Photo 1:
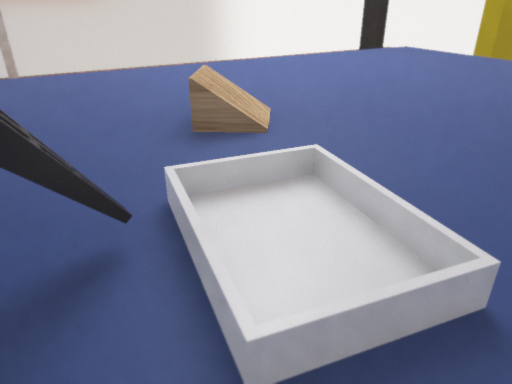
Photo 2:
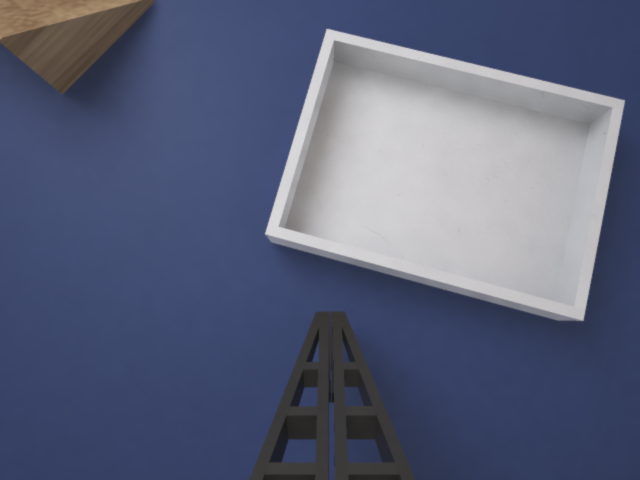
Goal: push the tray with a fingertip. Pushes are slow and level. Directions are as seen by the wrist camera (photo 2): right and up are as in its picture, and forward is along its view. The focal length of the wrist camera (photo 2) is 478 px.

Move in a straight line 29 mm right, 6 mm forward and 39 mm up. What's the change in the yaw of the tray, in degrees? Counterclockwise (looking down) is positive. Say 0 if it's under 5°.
0

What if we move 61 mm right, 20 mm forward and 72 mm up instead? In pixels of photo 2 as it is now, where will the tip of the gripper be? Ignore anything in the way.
(477, 133)

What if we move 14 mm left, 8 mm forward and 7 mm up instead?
(293, 295)
